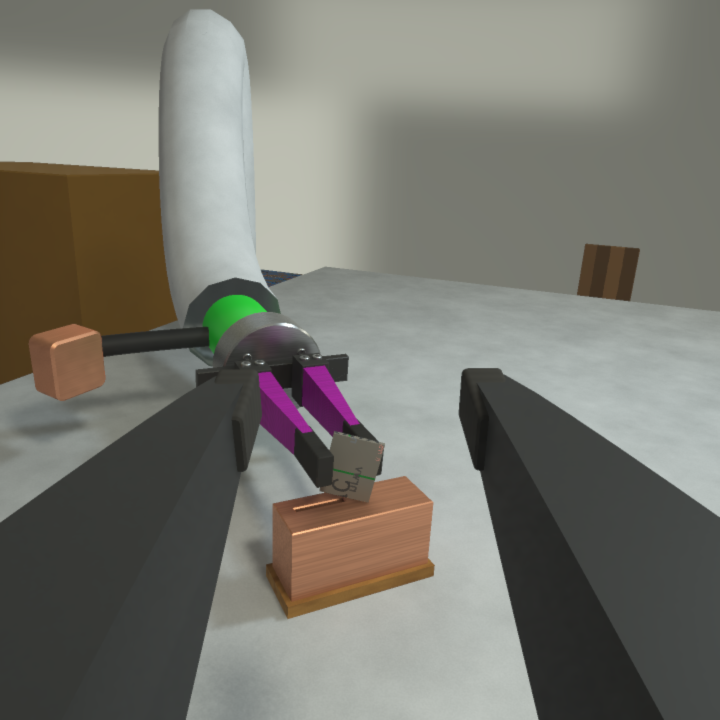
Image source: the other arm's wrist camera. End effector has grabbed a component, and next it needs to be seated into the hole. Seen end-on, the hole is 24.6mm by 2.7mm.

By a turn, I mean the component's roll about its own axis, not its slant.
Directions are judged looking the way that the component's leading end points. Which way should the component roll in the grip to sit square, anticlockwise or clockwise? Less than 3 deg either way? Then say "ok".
Anticlockwise
